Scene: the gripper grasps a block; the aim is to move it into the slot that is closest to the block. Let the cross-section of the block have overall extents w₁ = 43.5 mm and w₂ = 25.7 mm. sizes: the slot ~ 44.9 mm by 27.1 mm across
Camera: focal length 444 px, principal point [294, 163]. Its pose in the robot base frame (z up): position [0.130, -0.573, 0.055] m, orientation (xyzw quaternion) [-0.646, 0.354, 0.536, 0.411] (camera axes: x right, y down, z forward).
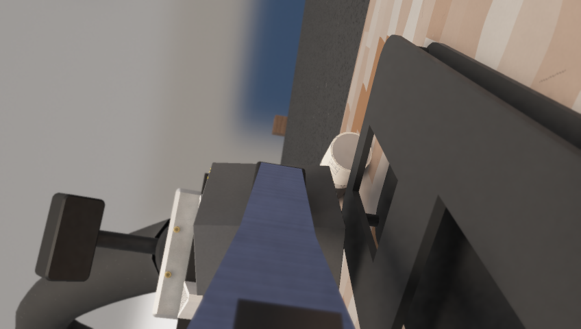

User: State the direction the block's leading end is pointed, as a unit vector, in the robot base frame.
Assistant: [0.12, 0.03, -0.99]

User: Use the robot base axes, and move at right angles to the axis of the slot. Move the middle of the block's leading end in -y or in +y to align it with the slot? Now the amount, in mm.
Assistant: -y, 4 mm

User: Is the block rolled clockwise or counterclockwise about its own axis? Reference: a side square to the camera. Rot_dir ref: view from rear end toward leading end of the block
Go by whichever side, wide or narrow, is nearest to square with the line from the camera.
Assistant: Clockwise

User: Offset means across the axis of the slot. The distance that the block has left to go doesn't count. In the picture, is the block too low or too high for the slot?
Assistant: It's too low in the picture.

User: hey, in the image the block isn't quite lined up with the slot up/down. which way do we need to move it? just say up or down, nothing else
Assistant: up

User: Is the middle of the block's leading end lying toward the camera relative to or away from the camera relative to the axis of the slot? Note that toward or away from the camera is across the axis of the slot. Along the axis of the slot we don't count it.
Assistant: Away

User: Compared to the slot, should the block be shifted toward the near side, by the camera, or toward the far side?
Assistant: Toward the near side, 13 mm.

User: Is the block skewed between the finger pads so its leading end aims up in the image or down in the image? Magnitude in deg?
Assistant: Up, 7°

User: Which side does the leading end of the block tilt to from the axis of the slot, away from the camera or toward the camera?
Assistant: Toward

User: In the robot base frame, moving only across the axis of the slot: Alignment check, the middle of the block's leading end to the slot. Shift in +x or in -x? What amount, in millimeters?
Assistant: +x, 19 mm

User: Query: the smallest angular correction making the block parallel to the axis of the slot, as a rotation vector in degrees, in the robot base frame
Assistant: [-2, 7, 0]

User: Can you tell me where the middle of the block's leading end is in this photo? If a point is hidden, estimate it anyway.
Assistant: [333, 225]

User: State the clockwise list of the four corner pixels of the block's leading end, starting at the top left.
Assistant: [329, 165], [346, 227], [338, 296], [324, 223]

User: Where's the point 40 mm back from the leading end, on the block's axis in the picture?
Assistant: [218, 222]

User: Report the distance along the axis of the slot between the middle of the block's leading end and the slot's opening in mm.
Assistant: 8 mm

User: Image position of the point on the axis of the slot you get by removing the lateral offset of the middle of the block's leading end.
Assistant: [347, 182]

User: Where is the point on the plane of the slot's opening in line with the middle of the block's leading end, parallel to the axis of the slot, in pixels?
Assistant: [355, 228]
